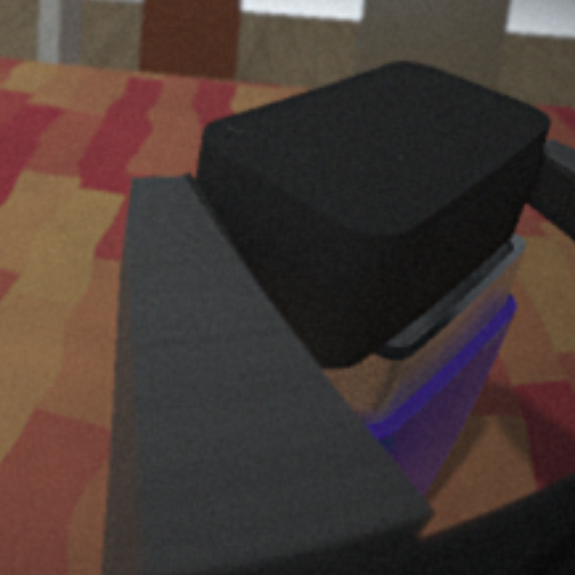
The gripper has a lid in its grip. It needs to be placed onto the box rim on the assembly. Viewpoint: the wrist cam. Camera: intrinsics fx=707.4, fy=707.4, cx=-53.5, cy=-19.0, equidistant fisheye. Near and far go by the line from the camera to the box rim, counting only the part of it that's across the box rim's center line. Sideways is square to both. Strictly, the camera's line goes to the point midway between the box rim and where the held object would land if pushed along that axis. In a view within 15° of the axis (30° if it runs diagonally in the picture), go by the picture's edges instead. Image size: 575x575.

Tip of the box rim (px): (413,264)
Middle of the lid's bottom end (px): (367,243)
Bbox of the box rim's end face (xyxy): [262, 192, 532, 368]
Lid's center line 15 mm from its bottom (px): (392,157)
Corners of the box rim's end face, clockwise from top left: (262,283), (421,192), (532,241), (397,368)
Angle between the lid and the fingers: 88°
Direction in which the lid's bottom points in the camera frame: [0.00, 0.97, 0.25]
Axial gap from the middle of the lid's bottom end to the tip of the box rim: 11 mm
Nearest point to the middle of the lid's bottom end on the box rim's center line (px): (429,209)
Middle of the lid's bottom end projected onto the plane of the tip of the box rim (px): (350,301)
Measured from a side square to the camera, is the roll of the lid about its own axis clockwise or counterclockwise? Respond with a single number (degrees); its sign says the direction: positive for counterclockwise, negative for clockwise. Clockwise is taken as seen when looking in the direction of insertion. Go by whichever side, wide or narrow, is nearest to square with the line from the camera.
-27
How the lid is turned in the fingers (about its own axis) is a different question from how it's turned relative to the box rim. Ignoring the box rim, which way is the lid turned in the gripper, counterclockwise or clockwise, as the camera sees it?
It's turned counterclockwise in the gripper.
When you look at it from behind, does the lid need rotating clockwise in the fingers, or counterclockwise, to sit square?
clockwise
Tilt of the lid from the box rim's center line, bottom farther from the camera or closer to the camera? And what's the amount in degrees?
2° farther
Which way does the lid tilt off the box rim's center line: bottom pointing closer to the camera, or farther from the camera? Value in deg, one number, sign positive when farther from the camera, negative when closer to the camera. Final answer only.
2
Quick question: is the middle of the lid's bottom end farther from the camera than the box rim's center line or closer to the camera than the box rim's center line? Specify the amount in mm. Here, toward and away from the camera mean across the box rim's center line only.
16 mm closer
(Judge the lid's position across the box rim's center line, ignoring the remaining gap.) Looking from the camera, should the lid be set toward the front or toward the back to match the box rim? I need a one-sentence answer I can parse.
It should be set toward the back.
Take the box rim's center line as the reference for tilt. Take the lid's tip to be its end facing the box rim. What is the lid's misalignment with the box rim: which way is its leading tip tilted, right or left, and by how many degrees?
Left, 2 degrees
